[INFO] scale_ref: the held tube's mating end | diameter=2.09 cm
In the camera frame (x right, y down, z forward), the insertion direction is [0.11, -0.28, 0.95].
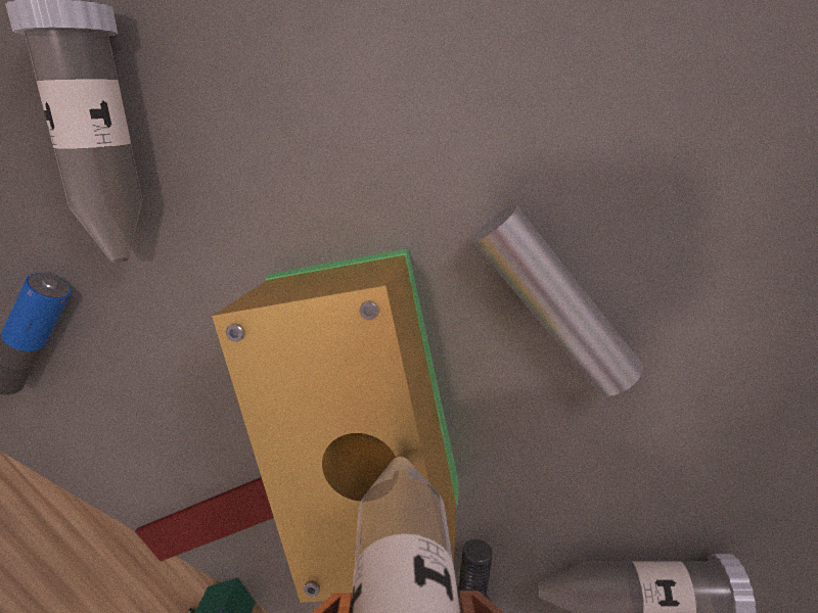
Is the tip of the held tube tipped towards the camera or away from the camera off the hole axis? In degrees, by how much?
towards, 2 deg
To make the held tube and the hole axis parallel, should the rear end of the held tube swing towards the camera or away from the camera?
towards
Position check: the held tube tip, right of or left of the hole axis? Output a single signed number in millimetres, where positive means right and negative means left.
10.4
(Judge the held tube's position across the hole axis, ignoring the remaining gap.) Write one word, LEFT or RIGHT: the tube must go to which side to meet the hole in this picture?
LEFT
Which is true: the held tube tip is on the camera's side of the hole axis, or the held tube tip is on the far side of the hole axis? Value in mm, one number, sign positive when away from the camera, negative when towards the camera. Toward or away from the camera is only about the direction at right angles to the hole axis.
-7.1
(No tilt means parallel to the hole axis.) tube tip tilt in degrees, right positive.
-9
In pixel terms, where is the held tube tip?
x=399, y=464
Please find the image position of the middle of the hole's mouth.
x=360, y=467
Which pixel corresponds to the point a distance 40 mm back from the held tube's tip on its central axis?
x=404, y=586
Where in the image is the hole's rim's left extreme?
x=322, y=456
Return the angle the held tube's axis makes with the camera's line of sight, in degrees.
37 deg
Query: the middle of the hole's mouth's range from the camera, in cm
16.1 cm
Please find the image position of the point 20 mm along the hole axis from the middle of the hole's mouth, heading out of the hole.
x=344, y=513
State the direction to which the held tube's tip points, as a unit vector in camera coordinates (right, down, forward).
[-0.04, -0.35, 0.94]
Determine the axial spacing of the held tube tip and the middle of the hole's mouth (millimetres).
3.7 mm
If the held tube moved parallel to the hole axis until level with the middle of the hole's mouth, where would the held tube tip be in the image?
x=401, y=457
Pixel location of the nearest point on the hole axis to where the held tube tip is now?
x=357, y=475
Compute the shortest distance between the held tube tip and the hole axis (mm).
12.6 mm
